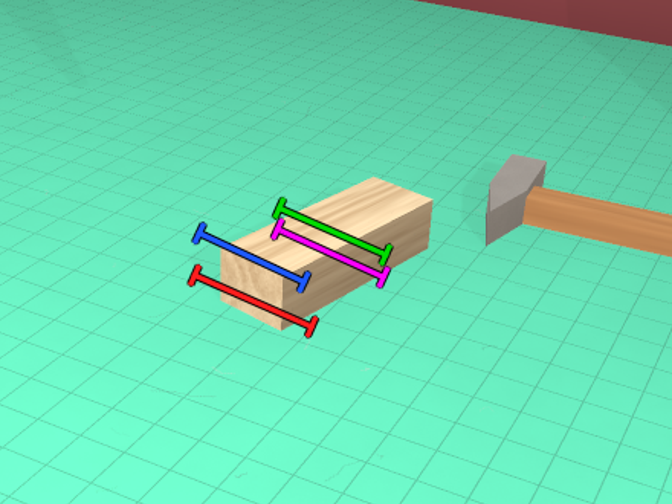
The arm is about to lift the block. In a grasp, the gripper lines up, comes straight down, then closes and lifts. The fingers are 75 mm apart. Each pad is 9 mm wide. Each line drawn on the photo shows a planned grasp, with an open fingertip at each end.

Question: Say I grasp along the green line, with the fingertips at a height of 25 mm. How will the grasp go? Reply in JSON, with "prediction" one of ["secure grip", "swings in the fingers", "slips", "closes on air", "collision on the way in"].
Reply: {"prediction": "secure grip"}
